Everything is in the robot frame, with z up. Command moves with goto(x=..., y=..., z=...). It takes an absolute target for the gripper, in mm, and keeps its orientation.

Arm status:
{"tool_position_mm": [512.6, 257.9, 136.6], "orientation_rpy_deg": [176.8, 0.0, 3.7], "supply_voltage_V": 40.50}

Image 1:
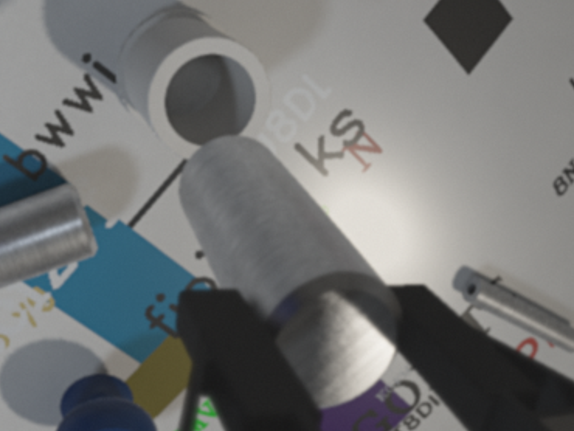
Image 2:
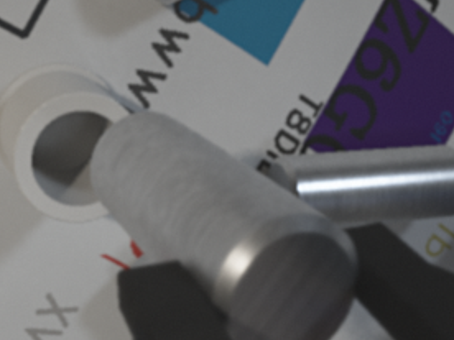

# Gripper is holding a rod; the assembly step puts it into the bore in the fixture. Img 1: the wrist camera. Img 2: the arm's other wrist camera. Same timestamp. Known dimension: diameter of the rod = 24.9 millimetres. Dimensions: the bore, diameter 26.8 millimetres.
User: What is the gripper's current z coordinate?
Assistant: 136.6 mm
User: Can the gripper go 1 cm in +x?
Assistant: goto(x=522.6, y=257.9, z=136.6)
